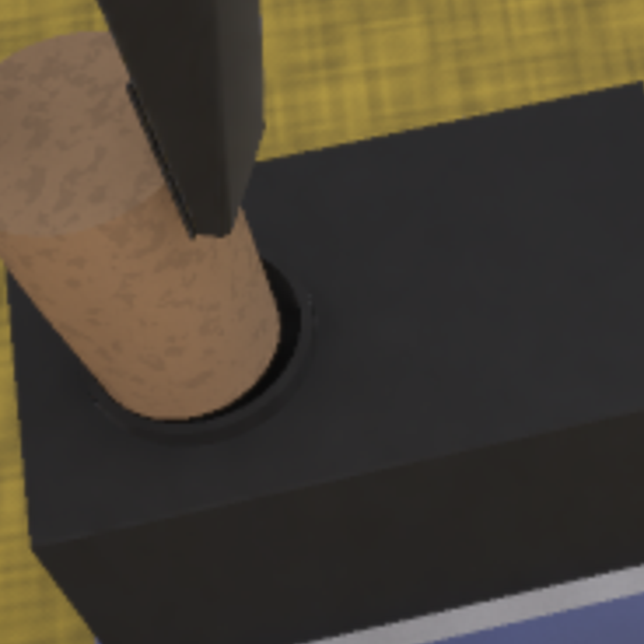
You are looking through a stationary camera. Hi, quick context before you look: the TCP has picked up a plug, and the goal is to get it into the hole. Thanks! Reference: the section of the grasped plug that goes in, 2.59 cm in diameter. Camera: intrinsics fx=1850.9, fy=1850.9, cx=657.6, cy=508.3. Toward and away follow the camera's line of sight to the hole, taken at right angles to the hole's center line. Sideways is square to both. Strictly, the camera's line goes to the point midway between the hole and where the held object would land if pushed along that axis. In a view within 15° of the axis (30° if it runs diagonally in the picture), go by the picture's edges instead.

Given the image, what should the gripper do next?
Swing the plug's back end 2.8° to the right, pivoting on its bottom. Move the plug 1.2 mm to the right and 1.7 mm away from the viewer. Then push it straight in.
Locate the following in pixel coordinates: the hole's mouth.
[194, 331]
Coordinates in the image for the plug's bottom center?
[187, 338]
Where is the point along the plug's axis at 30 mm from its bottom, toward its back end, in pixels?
[101, 187]
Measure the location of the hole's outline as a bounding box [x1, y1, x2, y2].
[88, 245, 300, 422]
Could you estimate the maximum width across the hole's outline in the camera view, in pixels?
217 px
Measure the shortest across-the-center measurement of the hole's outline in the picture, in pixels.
173 px
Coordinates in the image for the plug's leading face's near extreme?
[219, 408]
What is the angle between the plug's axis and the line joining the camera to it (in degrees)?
38.5°
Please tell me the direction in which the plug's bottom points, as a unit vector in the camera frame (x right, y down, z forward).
[0.09, 0.47, 0.88]
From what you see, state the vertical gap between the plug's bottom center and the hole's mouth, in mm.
1.6 mm
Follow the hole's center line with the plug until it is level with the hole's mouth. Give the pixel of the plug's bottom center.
[190, 345]
